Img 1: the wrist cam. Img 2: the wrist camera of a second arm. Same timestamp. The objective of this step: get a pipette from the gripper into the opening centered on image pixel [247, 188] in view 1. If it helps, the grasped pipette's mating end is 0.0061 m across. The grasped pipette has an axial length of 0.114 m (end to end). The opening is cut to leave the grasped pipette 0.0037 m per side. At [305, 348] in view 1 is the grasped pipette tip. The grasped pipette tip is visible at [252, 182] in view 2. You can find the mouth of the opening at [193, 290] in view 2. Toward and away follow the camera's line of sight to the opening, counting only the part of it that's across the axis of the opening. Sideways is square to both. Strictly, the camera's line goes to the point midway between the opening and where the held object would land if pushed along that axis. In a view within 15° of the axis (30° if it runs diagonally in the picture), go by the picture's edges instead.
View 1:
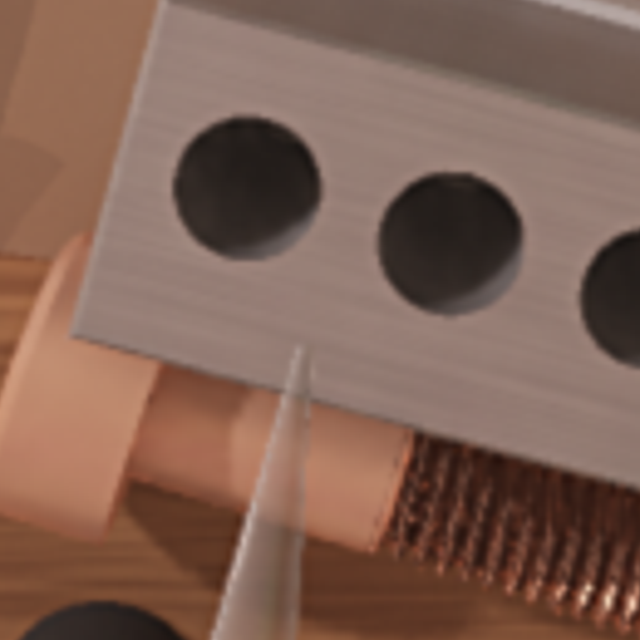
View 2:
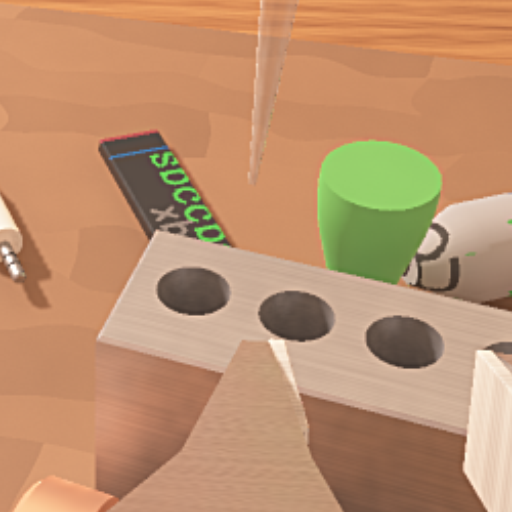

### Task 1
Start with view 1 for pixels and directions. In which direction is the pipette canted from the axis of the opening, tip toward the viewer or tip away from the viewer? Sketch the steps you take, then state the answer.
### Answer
If it were straight, the pipette would be seen about 19° from end-on
It's seen about 29° from end-on
Its back end leans 29 - 19 = 10° away from the viewer, so its tip points toward the viewer
=> Toward
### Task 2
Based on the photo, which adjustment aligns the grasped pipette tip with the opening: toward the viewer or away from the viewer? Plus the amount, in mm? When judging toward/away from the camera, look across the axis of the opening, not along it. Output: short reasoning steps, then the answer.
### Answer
View 1: tip at [305, 348], opening at [247, 188]
View 2: tip at [252, 182], opening at [193, 290]
Let g be the gap along the axis, d the offset away from view 1's camera, and s the offset to the right in view 1
s ≈ 9.5 mm
In view 1 it looks 9.2 mm out along the axis: 0.28 g + 0.96 d - 0.07 s = 9.2
In view 2 it looks 18.1 mm out along the axis: 0.76 g - 0.61 d - 0.23 s = 18.1
Solving: g = 28.3 mm, d = 2.0 mm
=> Toward, 2.0 mm
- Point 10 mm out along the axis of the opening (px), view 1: [232, 218]
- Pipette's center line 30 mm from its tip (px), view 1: [267, 570]
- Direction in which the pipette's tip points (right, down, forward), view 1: [-0.04, -0.27, 0.96]
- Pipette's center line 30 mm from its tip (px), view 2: [273, 38]
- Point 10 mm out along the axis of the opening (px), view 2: [196, 247]
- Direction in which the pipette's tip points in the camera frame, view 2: [0.00, 0.60, 0.80]
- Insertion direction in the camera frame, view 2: [0.00, 0.74, 0.67]
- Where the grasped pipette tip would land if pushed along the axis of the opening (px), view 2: [238, 313]
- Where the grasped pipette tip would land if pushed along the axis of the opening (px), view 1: [338, 247]
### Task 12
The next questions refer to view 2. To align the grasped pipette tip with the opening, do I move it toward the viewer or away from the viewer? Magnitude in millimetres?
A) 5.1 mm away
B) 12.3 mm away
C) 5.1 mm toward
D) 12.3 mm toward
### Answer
A
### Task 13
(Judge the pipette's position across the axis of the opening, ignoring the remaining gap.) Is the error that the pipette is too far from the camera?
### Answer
No
